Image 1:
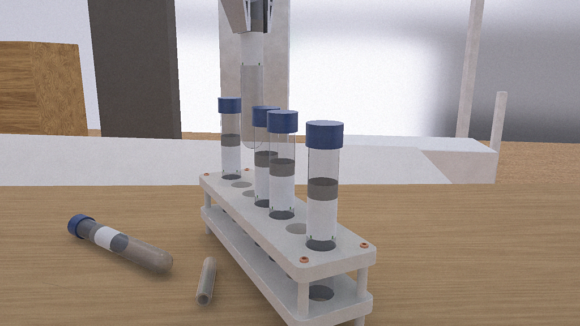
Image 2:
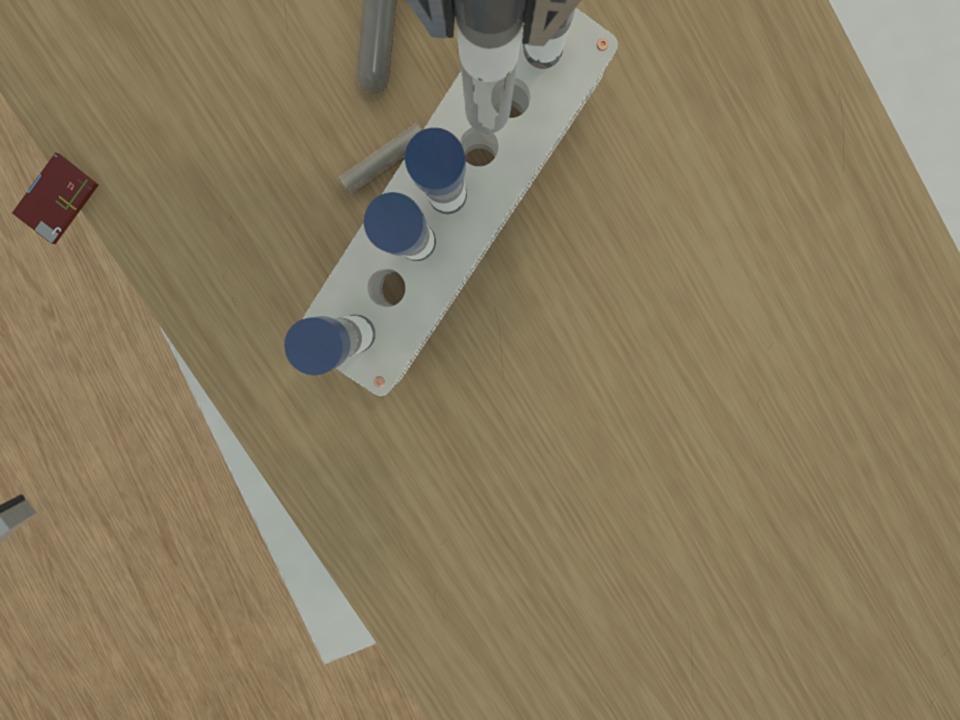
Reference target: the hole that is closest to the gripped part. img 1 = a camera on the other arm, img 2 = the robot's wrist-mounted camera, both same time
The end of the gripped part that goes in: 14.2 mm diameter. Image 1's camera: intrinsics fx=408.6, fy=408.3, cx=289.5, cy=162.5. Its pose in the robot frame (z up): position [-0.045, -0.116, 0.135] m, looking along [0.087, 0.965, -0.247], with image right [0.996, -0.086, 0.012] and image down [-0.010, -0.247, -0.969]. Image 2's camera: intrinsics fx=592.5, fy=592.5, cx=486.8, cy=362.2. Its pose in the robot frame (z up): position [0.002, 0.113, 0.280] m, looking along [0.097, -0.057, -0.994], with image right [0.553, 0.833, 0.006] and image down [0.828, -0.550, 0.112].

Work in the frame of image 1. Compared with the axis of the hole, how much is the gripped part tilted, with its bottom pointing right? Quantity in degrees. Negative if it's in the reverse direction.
-0.1
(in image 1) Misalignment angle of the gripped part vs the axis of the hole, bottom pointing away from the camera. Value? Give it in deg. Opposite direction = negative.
+0.1
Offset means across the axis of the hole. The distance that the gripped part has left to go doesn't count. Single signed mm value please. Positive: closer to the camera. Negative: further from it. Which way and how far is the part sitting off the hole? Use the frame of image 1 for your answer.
-3.8
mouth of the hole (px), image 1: (253, 193)
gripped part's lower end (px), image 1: (252, 148)
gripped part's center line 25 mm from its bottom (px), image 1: (252, 110)
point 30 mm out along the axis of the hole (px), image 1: (252, 149)
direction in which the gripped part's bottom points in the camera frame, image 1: [-0.01, 0.97, 0.25]
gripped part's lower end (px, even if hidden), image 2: (487, 116)
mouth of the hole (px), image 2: (478, 146)
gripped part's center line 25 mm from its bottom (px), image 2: (488, 90)
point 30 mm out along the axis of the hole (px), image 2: (478, 123)
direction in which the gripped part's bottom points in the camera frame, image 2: [-0.01, -0.12, 0.99]
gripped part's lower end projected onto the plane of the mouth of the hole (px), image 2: (487, 140)
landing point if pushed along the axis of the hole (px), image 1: (253, 191)
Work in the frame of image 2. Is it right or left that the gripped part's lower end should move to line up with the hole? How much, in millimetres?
3.1 mm left
